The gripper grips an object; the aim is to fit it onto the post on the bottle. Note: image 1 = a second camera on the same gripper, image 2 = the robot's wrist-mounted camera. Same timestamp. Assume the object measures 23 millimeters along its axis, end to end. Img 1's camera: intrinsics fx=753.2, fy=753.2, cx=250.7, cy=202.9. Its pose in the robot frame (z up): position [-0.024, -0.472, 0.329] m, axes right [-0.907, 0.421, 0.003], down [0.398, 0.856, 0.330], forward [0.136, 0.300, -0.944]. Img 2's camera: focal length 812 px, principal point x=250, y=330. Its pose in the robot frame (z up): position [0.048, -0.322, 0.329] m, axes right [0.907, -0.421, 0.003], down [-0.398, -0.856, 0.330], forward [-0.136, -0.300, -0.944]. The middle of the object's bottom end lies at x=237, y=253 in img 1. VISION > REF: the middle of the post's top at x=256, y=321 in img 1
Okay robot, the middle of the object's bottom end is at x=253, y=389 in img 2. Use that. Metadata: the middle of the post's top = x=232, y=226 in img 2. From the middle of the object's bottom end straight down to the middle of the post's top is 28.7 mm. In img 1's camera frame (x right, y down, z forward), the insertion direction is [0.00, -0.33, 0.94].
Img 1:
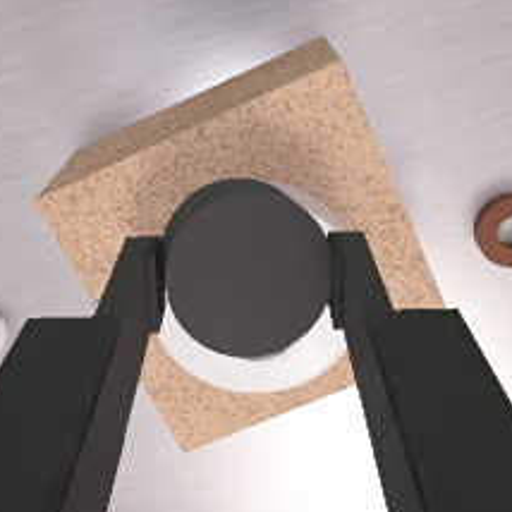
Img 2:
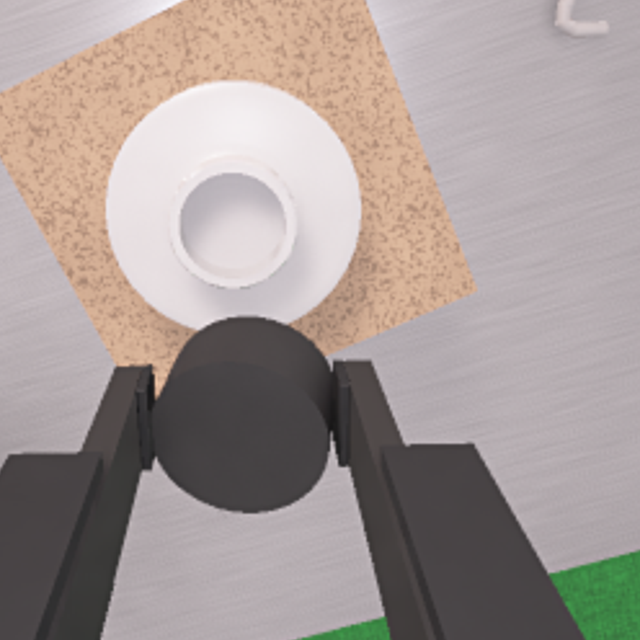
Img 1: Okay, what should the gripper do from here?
Tilt the object's tail end 9° to the left and 8° further from the camera, pivoting on its leading end. Shift the object 5.8 mm to the right and 36.7 mm further from the camera. Then push it straight on.
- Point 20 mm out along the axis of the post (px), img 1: x=257, y=353
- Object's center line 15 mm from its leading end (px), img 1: x=246, y=267
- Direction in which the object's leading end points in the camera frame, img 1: [-0.17, -0.18, 0.97]
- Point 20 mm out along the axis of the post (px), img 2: x=231, y=243
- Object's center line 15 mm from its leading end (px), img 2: x=243, y=421
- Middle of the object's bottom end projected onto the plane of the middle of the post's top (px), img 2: x=252, y=350
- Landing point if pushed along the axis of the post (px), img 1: x=238, y=217
